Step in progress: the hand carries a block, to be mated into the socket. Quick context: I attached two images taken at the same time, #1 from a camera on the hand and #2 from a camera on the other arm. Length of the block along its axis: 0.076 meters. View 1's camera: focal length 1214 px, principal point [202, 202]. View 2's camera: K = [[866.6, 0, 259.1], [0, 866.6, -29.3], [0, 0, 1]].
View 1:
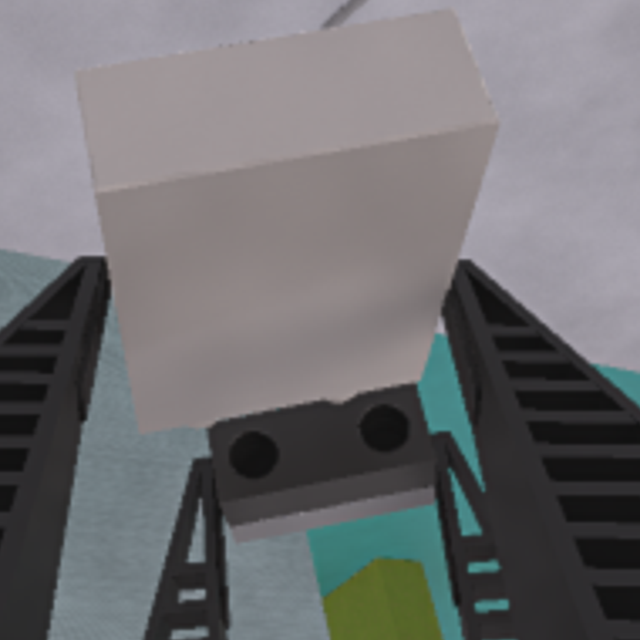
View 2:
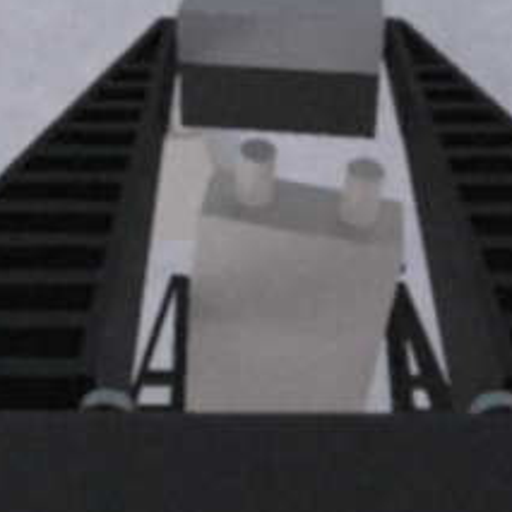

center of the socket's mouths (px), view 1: [318, 440]
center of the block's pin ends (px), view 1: [267, 393]
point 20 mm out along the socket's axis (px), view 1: [311, 394]
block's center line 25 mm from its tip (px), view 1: [271, 320]
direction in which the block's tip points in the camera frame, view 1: [0.03, 0.53, 0.85]
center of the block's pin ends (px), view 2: [312, 157]
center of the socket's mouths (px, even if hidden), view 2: [280, 111]
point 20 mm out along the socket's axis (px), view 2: [278, 196]
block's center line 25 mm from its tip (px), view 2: [295, 253]
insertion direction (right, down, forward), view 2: [0.01, -0.91, -0.42]
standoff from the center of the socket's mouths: 13.3 mm
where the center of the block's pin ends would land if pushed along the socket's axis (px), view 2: [315, 101]
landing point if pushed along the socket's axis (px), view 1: [275, 424]
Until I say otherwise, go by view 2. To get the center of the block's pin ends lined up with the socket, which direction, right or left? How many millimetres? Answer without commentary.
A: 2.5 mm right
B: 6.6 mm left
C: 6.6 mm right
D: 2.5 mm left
B
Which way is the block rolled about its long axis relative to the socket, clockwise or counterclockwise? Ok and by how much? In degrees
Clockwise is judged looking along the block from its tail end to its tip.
2° counterclockwise
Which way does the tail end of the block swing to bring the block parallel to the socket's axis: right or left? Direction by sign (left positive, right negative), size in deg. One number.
-7
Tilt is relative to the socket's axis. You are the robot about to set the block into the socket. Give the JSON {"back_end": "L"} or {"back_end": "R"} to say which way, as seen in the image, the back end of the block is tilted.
{"back_end": "L"}
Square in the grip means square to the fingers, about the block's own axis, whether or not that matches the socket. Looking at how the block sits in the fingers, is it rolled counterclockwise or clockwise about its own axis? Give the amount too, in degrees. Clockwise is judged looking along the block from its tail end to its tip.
12° counterclockwise
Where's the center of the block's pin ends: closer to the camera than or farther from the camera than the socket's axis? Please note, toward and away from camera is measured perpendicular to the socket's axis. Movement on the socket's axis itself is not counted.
farther
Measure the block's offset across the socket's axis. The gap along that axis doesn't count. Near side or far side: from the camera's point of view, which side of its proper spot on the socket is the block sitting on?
Far side
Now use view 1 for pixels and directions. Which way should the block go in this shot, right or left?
It should go right.
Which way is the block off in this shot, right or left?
It's off to the left.
